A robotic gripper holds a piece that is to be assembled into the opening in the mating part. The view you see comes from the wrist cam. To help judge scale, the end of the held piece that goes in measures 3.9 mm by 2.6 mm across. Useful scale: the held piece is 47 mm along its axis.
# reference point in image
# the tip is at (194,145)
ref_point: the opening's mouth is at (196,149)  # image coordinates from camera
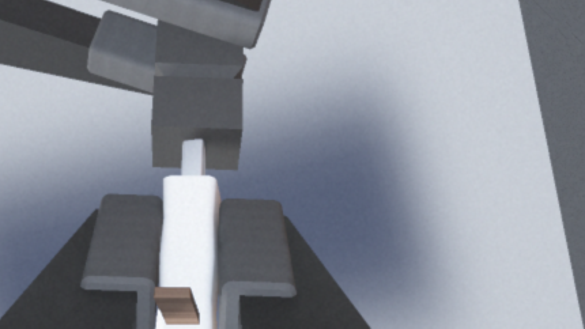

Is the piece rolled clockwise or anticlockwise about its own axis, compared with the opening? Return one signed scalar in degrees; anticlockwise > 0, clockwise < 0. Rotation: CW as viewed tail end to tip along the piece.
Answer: 7
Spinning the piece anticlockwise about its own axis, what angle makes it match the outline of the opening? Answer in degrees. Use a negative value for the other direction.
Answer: -7
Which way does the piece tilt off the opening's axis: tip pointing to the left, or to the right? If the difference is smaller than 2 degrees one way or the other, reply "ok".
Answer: ok
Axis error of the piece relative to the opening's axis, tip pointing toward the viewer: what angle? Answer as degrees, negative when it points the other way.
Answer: 0
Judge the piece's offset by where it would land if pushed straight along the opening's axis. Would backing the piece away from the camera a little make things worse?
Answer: No
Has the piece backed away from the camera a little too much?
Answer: No
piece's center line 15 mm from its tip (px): (189,267)
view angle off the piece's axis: 66 degrees
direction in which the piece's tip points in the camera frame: [0.03, -0.82, 0.57]
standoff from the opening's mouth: 0.9 mm
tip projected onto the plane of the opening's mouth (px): (194,139)
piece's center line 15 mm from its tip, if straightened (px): (189,267)
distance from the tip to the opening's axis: 2.9 mm
